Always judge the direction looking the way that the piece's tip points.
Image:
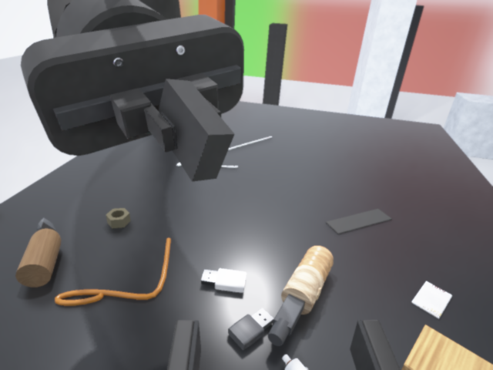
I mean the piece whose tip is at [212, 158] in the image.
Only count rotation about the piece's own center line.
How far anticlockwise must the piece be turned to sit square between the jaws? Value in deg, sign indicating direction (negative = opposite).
-18

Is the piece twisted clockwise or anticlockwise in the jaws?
Anticlockwise
